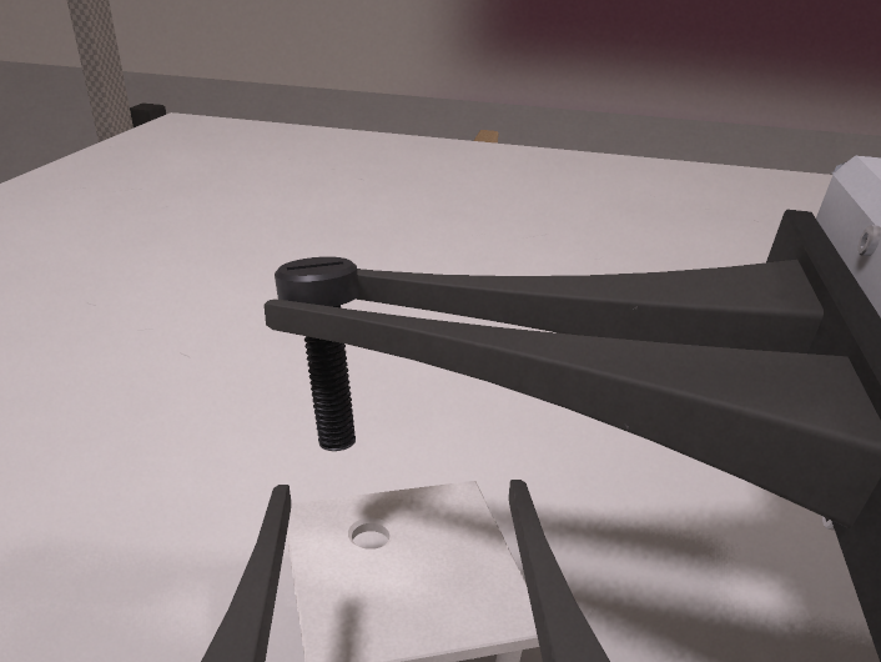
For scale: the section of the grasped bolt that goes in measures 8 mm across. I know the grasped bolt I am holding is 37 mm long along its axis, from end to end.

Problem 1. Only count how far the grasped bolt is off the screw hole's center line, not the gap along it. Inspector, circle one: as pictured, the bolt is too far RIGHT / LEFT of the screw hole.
Left

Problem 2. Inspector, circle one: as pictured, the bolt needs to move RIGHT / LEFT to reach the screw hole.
Right

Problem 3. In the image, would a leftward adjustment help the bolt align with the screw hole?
No

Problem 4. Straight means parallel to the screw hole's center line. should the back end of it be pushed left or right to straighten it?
right

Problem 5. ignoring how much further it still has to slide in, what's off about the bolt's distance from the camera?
it's too far

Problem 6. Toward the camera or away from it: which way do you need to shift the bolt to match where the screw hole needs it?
Toward

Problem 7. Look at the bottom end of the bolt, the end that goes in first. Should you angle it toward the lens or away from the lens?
away

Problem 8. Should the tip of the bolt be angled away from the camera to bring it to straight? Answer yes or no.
yes
